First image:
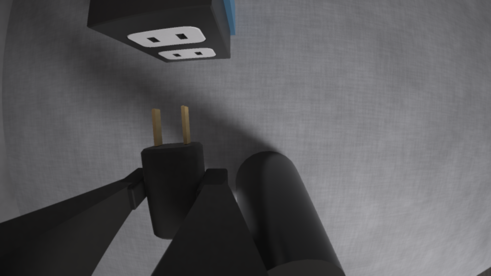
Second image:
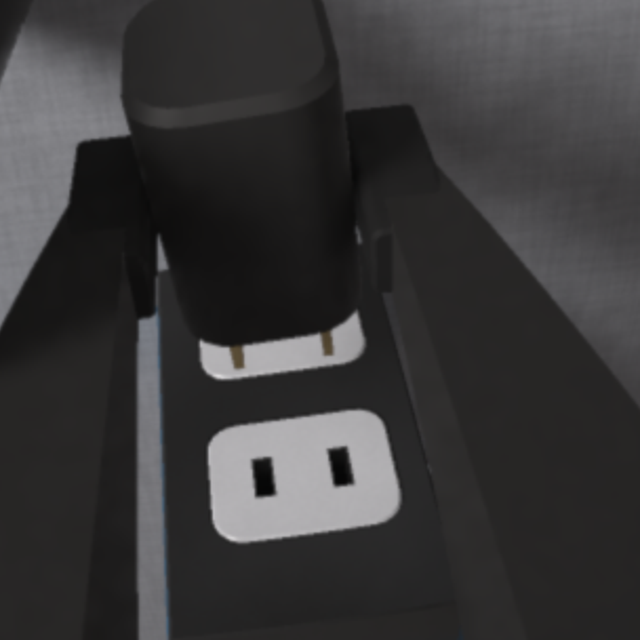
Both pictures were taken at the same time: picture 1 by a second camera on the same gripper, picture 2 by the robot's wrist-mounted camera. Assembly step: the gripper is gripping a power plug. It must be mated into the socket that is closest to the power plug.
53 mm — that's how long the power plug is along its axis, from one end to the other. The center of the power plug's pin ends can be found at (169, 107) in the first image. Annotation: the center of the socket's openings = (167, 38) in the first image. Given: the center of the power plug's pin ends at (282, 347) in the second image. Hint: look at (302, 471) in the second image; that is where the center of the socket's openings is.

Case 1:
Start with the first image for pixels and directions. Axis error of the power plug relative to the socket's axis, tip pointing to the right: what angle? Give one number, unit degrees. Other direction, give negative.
-1

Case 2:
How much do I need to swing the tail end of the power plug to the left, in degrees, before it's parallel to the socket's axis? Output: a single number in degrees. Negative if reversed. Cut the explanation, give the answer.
1

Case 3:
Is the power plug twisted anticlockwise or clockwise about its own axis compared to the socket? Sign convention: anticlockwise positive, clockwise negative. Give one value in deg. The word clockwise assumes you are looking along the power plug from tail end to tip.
-1

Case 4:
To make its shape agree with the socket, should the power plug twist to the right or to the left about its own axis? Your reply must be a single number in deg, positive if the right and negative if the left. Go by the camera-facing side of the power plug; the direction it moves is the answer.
-1

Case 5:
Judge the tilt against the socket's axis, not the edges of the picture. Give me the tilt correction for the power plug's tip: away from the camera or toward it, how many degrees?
Toward the camera, 5°

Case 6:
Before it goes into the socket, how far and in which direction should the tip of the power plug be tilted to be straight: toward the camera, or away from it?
5° toward the camera

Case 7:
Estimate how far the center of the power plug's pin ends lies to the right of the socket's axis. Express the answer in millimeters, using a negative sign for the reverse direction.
0.9

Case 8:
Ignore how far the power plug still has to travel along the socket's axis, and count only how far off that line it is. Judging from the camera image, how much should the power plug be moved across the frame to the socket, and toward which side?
0.9 mm toward the left
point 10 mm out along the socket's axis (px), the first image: (167, 60)
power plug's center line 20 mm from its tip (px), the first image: (173, 155)
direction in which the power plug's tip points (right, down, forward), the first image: [-0.07, -0.99, -0.09]
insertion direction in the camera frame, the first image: [-0.02, -0.99, -0.17]
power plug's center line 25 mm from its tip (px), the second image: (259, 221)
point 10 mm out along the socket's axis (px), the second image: (298, 433)
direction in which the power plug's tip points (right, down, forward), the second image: [0.17, 0.75, 0.65]
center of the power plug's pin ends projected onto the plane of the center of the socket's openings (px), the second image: (296, 472)
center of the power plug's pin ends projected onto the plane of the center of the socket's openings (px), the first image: (169, 37)

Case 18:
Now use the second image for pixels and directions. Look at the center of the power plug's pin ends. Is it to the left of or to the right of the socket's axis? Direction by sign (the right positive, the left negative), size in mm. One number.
-1.0
